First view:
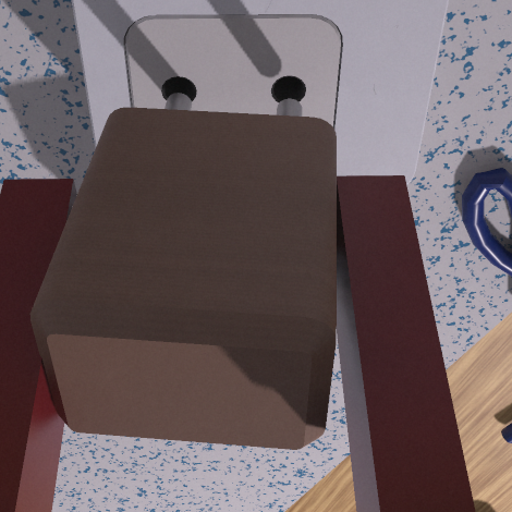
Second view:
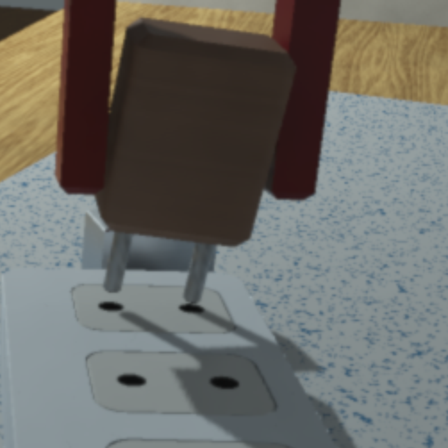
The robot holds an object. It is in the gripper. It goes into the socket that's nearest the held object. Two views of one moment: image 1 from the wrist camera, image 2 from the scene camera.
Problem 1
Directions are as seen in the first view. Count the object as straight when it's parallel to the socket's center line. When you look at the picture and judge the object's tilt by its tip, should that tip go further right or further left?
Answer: The tip should go further left.
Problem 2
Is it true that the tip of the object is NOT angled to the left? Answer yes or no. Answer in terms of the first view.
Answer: yes
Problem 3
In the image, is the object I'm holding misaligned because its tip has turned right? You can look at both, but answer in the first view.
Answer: Yes
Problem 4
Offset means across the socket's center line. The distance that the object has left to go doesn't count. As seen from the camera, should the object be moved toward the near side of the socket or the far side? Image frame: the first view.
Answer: near
